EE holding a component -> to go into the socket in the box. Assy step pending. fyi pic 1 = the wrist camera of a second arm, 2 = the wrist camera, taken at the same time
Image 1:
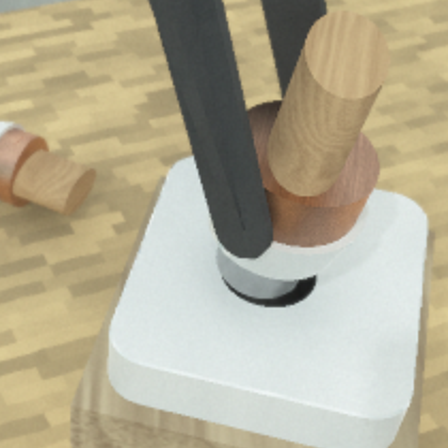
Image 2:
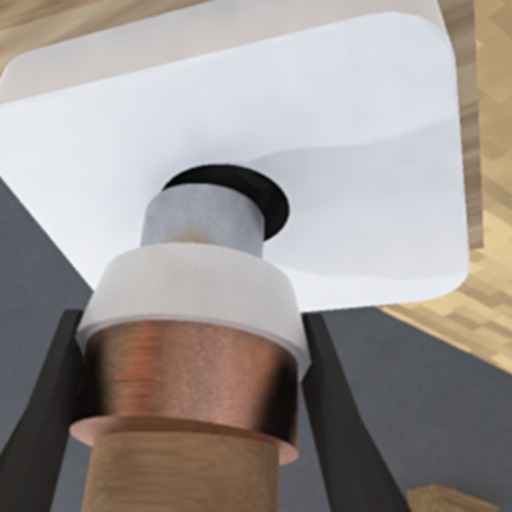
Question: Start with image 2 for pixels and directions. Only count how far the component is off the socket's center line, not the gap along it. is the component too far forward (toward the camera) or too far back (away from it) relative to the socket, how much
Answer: too far forward, 2.1 mm

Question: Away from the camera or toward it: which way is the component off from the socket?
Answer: toward

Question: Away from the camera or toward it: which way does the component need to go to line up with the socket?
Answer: away

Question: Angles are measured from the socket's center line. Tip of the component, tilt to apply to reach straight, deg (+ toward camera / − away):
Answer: -8°

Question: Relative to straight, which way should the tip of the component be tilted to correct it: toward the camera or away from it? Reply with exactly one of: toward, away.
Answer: away

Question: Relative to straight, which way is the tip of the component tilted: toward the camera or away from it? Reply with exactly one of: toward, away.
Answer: toward

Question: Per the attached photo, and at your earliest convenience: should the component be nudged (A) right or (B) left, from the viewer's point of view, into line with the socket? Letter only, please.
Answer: A

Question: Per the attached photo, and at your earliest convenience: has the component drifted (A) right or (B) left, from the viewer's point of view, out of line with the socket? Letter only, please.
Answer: B
